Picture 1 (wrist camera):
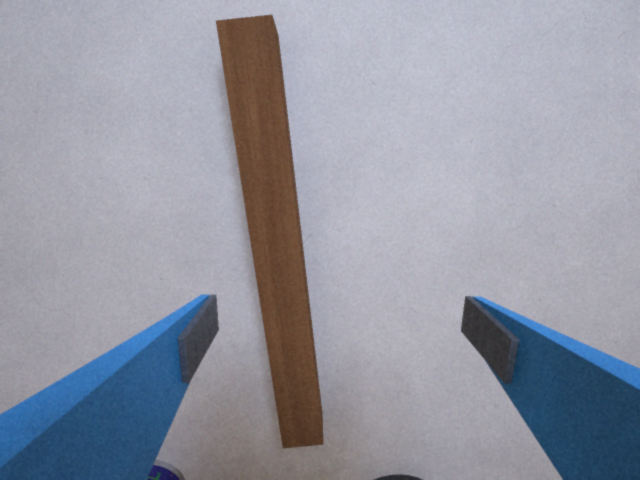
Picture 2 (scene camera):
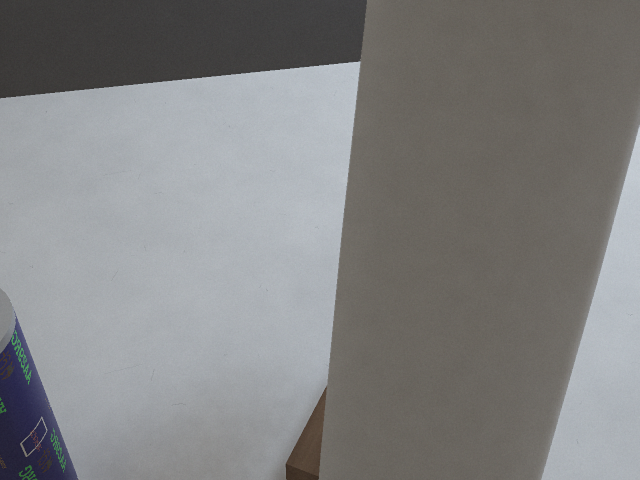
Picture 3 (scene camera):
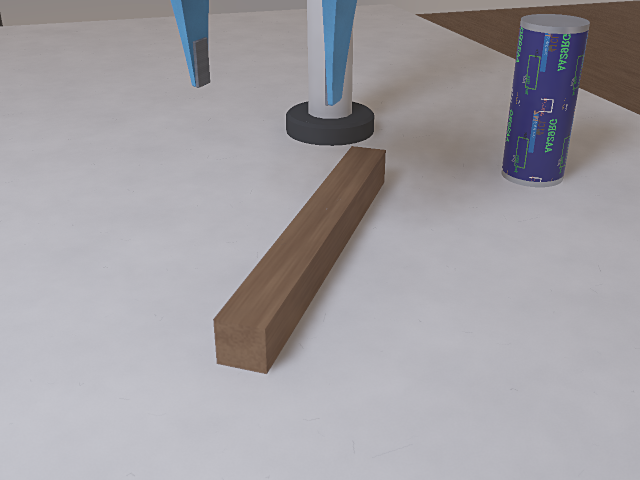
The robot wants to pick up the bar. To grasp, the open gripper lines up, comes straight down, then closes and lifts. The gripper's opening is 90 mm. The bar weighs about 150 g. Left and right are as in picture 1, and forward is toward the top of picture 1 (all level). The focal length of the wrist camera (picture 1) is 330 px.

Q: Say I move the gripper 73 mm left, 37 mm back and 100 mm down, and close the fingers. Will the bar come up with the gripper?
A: No
